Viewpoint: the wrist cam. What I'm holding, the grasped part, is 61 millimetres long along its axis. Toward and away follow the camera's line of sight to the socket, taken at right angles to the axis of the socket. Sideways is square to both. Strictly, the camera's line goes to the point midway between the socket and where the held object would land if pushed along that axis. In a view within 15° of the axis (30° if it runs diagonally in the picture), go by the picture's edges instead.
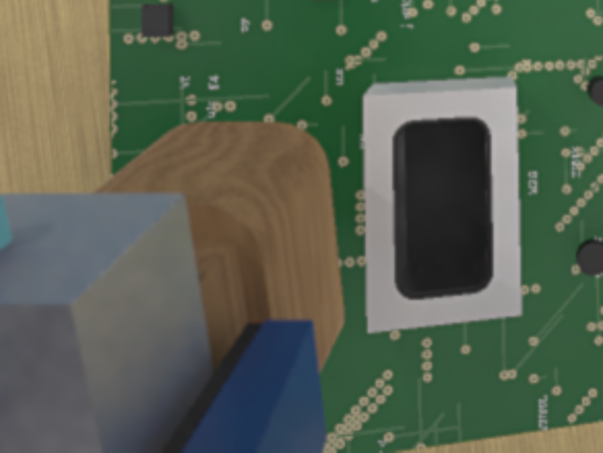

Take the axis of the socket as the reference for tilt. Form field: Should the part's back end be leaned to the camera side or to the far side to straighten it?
The back end should be leaned 18.4° to the camera side.
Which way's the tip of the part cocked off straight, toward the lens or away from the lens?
Toward
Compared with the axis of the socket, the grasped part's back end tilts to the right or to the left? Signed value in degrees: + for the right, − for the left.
-3.3
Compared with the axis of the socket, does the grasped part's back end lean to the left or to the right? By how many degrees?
left, 3.3 degrees
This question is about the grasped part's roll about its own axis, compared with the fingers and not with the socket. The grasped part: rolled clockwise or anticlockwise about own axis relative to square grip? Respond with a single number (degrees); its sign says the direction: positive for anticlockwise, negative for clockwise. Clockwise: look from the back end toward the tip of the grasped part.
0.0
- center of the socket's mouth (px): [443, 207]
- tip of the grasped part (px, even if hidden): [289, 193]
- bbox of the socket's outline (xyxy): [397, 120, 488, 296]
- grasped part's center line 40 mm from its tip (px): [140, 387]
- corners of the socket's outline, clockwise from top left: [397, 126], [485, 120], [488, 286], [400, 296]
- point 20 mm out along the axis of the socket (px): [438, 248]
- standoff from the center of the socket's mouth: 4.2 mm
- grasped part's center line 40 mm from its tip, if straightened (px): [202, 298]
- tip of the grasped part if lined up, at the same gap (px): [442, 215]
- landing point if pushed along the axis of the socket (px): [296, 186]
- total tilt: 18.7 degrees
